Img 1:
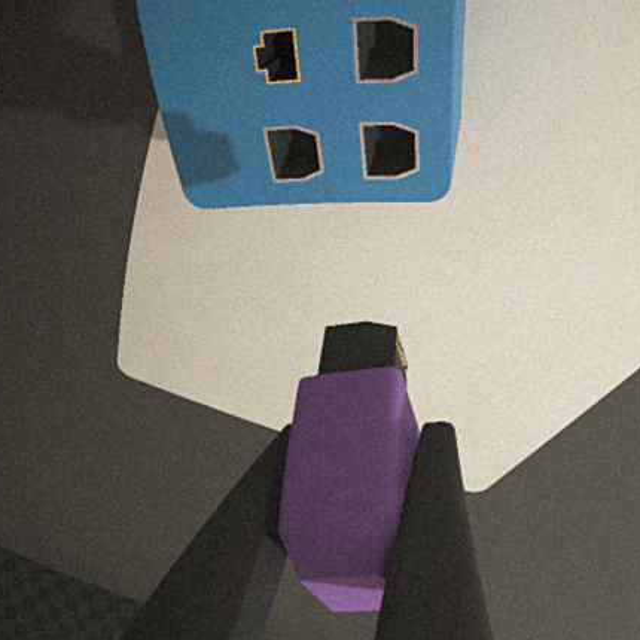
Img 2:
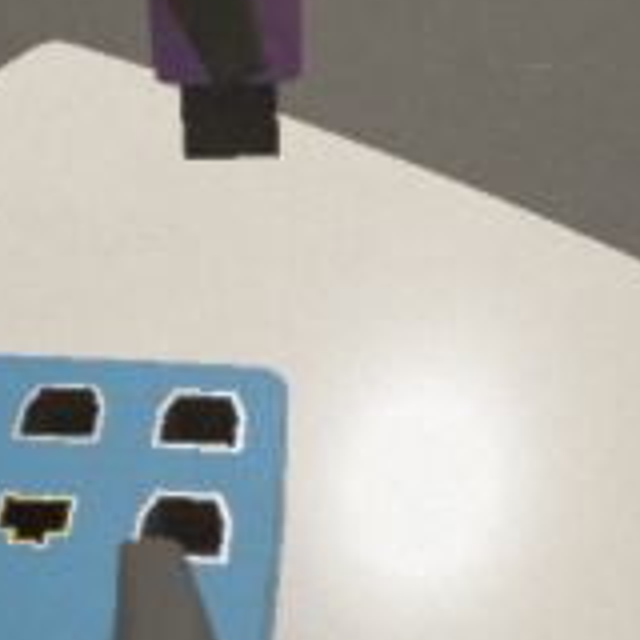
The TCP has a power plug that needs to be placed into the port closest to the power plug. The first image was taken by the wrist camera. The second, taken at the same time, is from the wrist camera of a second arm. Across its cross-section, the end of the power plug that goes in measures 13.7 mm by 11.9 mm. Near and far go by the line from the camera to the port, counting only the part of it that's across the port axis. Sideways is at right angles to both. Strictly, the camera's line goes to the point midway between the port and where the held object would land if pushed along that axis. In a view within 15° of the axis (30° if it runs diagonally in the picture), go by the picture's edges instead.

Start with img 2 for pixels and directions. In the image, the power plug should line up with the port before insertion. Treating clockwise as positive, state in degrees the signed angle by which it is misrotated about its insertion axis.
-6°
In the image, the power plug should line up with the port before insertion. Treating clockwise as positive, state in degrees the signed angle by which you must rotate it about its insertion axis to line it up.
+6°
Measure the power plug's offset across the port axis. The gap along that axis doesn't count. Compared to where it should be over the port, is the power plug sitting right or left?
right
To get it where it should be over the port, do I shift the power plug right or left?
left
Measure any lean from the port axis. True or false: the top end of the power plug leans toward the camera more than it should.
False
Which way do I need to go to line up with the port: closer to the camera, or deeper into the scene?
Closer to the camera.
